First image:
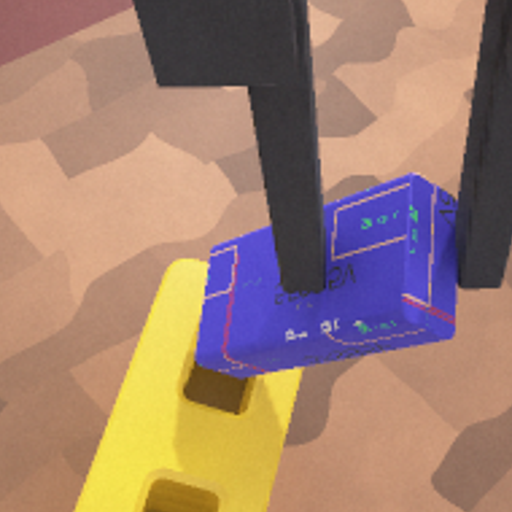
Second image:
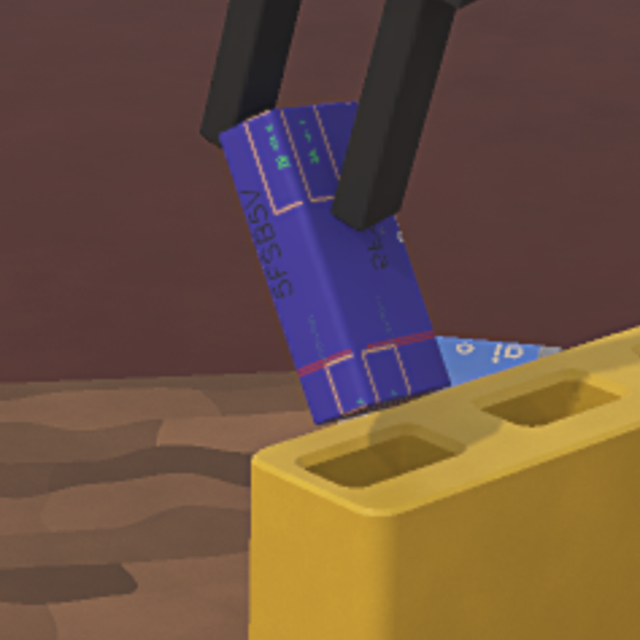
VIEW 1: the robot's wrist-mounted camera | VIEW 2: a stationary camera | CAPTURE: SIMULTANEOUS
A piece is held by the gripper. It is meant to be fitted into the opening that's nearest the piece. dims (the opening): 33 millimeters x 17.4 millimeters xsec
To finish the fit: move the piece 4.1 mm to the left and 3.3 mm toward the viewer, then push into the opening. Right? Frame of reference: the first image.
No. That move goes the wrong way. Tilt the piece's rear end 32° to the left, pivoting on its tip. Twist it 12° clockwise, as seen from its rear end. Shift the piece 4.1 mm to the right and 3.3 mm toward the viewer. Then guide it straight in.
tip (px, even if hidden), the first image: (228, 311)
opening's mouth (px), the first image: (231, 349)
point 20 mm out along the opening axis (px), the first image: (243, 317)
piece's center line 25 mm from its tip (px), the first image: (295, 293)
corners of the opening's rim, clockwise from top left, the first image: (217, 287), (277, 307), (246, 414), (180, 395)
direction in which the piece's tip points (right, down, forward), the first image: [-0.73, 0.19, 0.66]
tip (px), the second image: (384, 405)
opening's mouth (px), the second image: (381, 454)
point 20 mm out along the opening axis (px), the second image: (384, 369)
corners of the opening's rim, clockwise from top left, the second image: (298, 461), (408, 424), (463, 448), (353, 486)
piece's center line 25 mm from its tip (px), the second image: (347, 295)
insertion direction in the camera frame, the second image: [-0.03, 0.93, 0.37]
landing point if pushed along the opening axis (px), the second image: (382, 464)
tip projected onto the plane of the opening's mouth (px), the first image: (220, 333)
